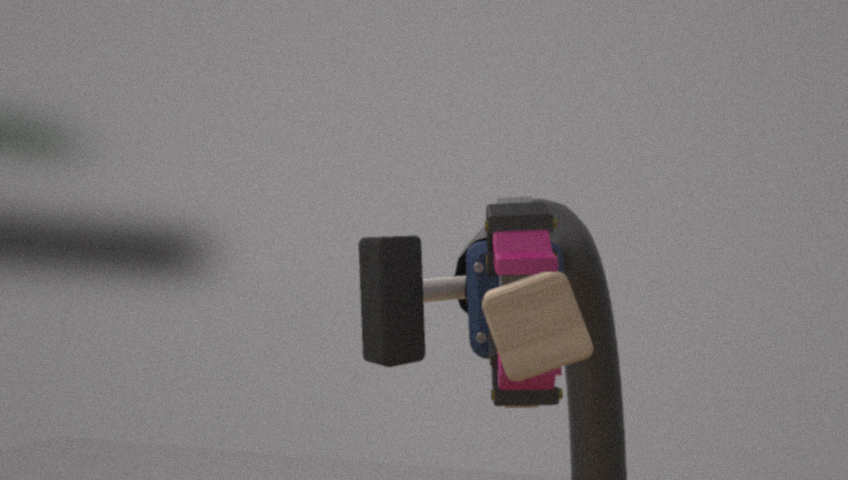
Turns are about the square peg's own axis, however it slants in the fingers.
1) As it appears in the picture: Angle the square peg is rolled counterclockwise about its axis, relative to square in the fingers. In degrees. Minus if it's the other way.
18
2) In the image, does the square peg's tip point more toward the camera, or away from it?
Toward
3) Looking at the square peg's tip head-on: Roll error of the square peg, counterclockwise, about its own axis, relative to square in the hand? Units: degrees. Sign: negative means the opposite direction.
18
